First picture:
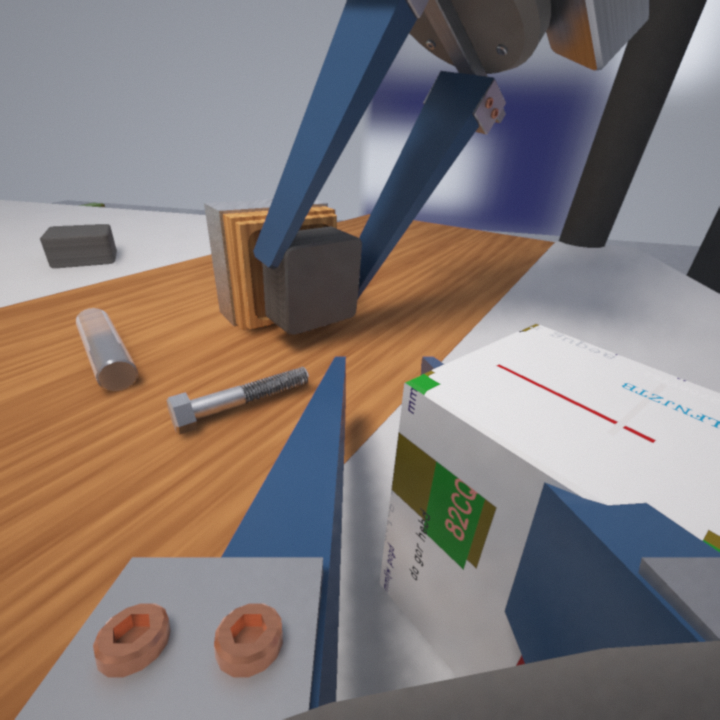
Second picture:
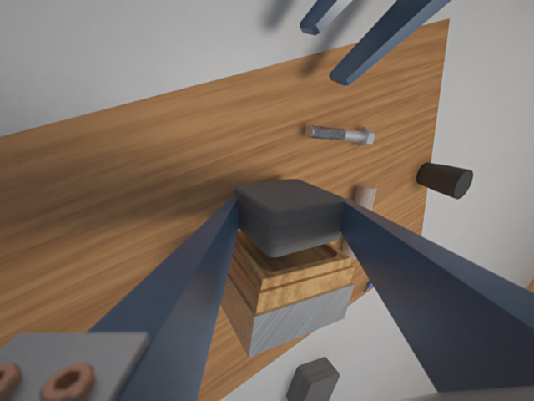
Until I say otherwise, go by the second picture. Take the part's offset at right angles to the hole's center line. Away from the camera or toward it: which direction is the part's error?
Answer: Toward the camera.

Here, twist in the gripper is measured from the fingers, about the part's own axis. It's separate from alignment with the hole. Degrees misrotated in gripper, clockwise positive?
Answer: -30°

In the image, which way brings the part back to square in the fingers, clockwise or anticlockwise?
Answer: clockwise

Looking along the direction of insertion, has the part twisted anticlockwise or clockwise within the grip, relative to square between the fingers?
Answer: anticlockwise

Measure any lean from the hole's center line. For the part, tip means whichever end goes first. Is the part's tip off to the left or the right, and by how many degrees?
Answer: The right, 5°
